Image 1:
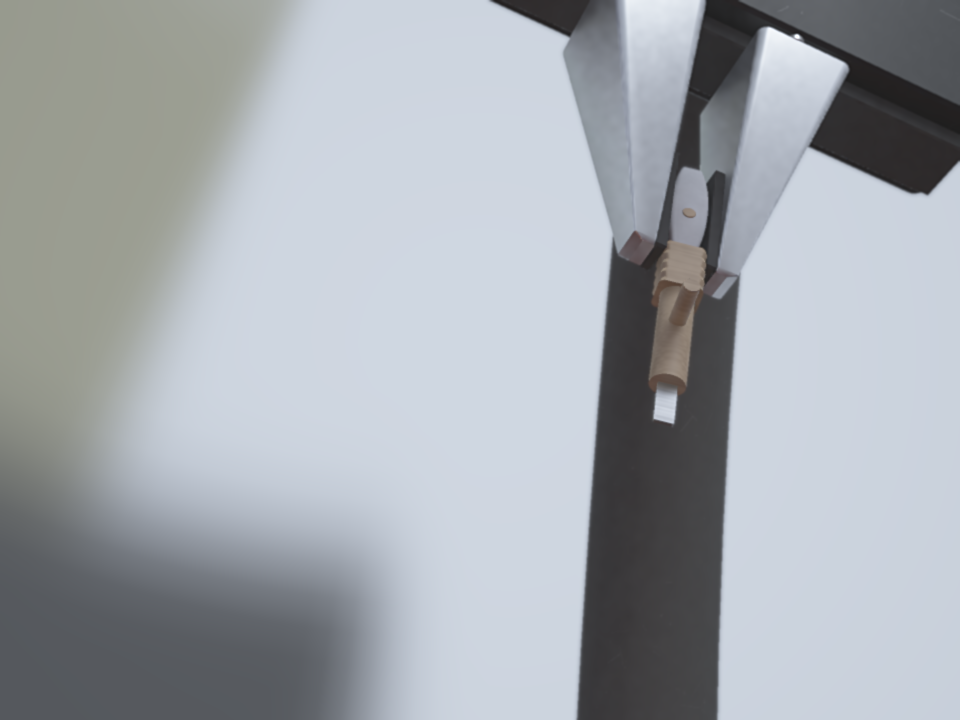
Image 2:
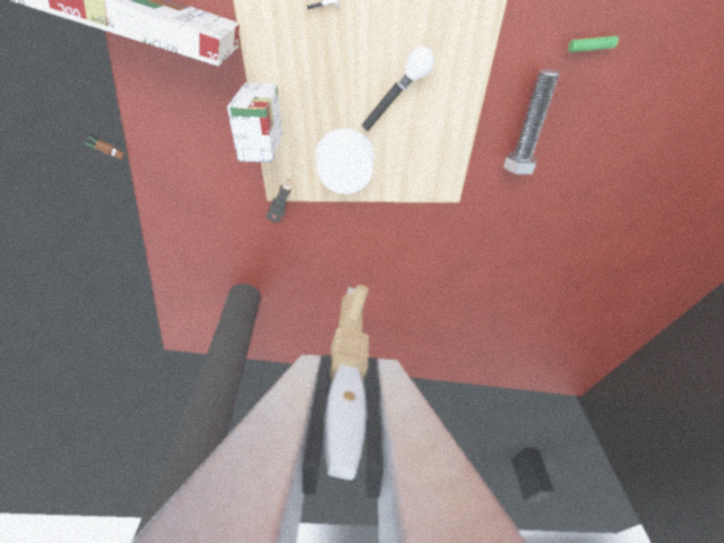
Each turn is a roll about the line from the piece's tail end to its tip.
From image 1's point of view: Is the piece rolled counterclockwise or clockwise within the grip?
counterclockwise
